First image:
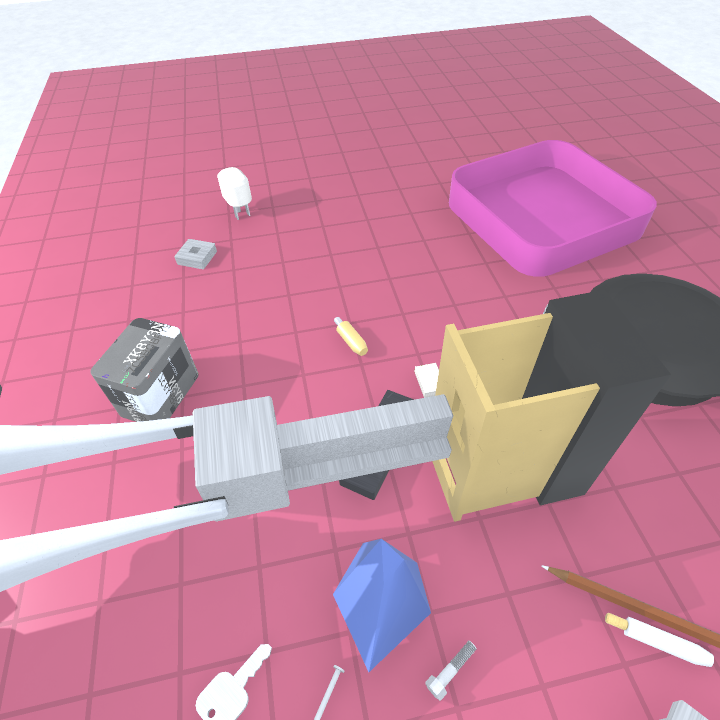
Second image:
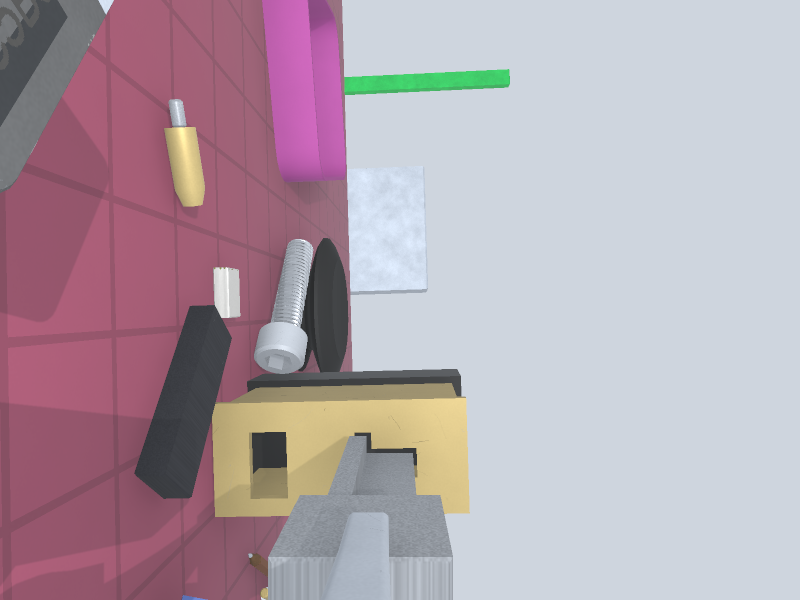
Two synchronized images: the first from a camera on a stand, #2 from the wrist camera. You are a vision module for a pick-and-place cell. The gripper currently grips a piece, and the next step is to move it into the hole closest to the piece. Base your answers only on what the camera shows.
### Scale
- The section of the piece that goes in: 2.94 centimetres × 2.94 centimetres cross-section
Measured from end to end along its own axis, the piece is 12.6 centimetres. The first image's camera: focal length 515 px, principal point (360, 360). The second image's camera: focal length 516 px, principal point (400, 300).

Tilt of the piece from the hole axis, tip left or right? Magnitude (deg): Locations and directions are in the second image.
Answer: Left, 2°
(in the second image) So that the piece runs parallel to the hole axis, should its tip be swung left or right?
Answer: Right
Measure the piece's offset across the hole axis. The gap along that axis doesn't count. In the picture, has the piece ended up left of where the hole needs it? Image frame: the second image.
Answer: Yes
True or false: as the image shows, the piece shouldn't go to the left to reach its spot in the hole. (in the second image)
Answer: True
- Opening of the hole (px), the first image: (456, 416)
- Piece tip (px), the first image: (445, 420)
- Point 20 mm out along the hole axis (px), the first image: (420, 423)
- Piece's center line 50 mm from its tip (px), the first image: (353, 437)
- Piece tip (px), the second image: (381, 467)
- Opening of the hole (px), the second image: (385, 463)
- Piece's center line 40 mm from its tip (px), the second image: (377, 500)
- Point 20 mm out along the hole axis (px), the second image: (382, 477)
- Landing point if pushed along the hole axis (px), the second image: (382, 463)
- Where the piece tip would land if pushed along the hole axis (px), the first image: (456, 417)
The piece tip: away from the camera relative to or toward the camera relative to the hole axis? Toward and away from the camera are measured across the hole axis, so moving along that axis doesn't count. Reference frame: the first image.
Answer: Away
